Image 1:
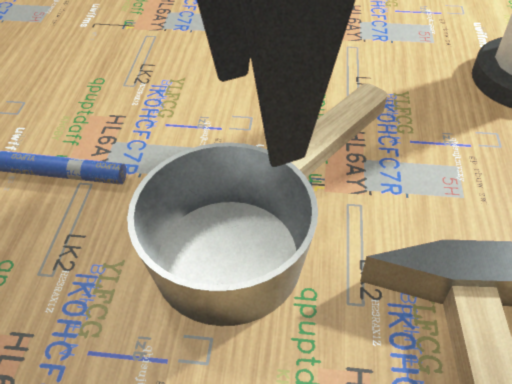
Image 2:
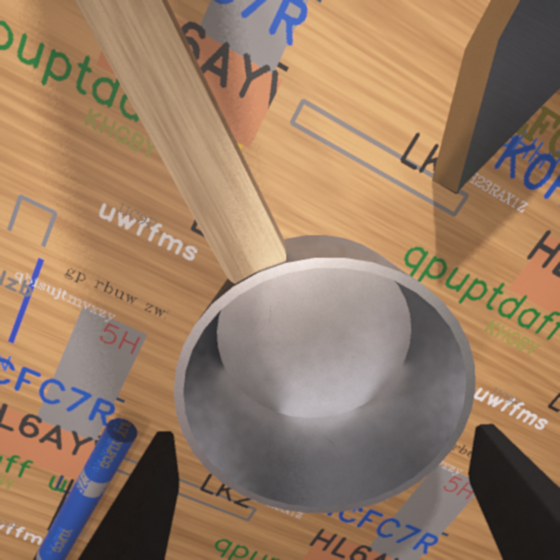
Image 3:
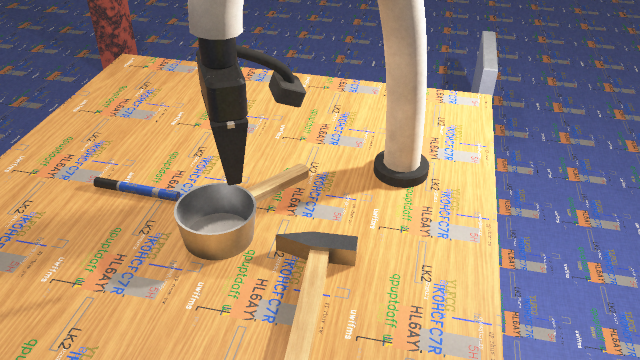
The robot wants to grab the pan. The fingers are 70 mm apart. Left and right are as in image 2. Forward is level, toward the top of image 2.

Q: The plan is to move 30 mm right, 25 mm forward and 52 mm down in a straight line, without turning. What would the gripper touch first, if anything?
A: Nothing
